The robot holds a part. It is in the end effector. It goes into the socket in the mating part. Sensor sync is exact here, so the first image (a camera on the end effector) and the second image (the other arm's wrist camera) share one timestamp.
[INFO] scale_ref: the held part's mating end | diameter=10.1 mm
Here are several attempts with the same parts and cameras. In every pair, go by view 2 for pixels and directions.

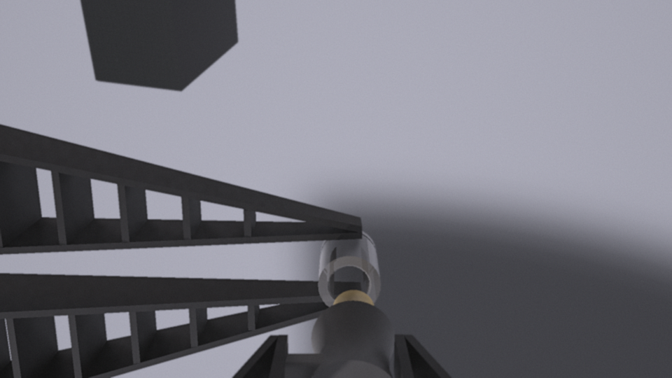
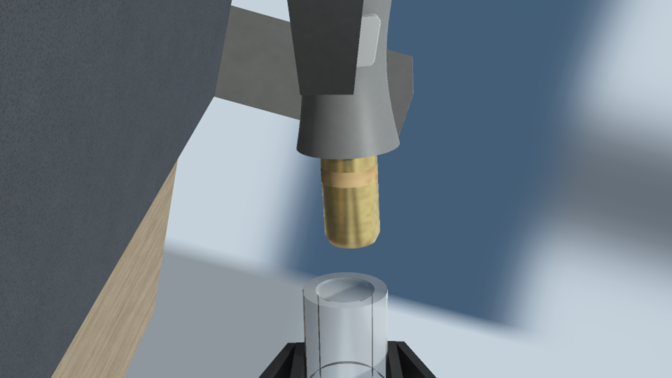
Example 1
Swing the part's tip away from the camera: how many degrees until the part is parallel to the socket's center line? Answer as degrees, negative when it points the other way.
-1
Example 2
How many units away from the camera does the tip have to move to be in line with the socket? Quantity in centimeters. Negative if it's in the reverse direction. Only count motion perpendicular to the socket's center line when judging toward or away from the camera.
-0.1
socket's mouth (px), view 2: (345, 289)
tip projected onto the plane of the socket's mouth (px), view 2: (353, 287)
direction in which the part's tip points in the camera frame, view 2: [0.06, 0.95, 0.31]

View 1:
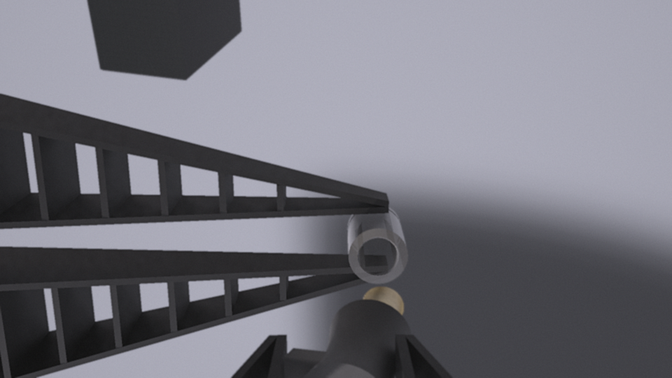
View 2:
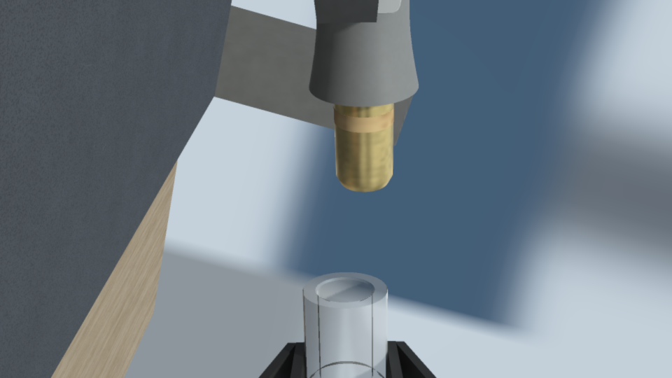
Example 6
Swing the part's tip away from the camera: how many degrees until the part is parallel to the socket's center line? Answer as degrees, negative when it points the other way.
-13
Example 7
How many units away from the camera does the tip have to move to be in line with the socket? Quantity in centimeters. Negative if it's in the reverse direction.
0.0
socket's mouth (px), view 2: (345, 289)
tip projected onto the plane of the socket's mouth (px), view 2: (365, 288)
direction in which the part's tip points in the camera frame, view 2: [0.03, 0.87, 0.49]

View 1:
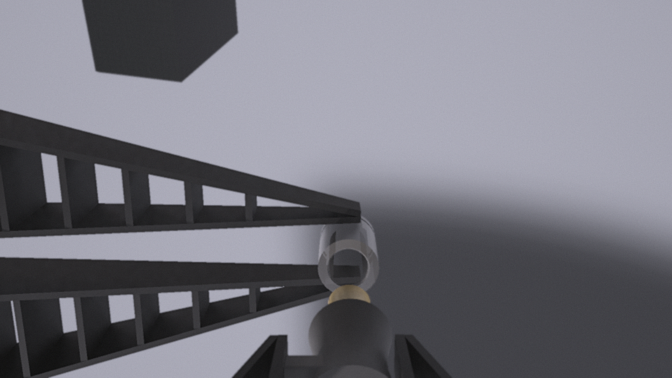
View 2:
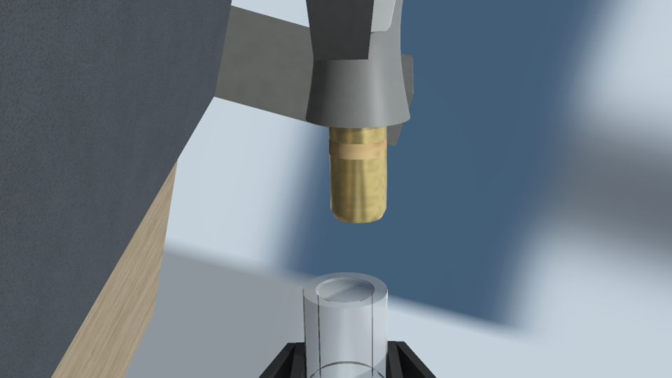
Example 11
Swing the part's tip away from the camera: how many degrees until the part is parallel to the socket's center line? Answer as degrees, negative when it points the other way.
0
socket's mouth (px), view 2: (345, 289)
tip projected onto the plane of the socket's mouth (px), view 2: (359, 289)
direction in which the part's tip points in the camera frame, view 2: [0.02, 0.96, 0.29]
